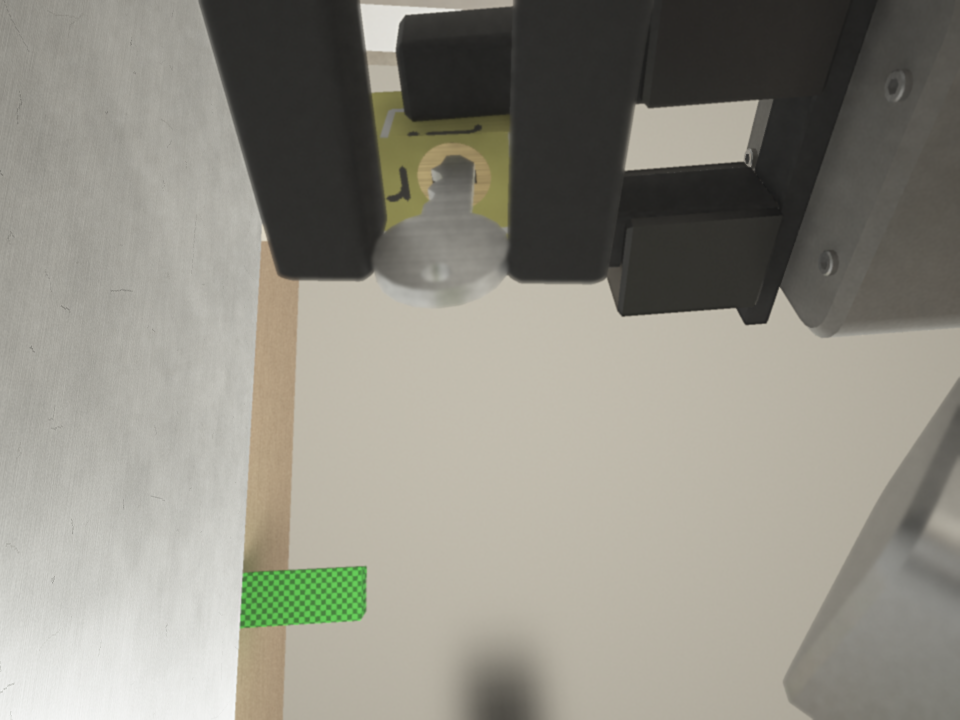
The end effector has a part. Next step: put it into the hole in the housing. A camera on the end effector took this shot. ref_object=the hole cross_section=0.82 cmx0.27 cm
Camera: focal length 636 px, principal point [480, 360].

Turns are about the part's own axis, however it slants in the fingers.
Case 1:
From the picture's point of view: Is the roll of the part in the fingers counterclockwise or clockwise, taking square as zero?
counterclockwise
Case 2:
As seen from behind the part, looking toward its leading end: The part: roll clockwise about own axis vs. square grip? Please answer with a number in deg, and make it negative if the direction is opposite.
-4
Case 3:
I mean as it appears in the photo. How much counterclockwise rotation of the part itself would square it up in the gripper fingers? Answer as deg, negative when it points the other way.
-4
